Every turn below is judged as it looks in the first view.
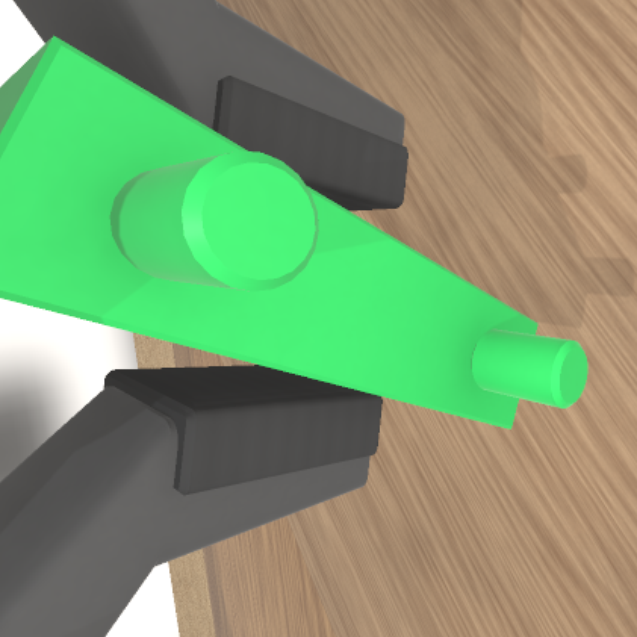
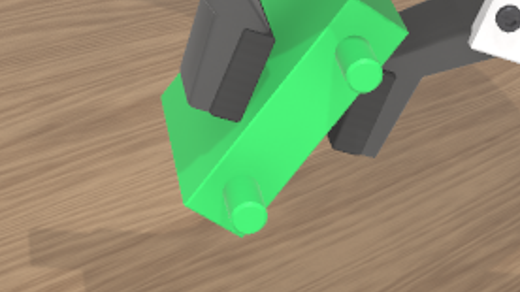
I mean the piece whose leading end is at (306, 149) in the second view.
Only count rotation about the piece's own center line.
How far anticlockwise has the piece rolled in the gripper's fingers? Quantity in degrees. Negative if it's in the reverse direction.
-15
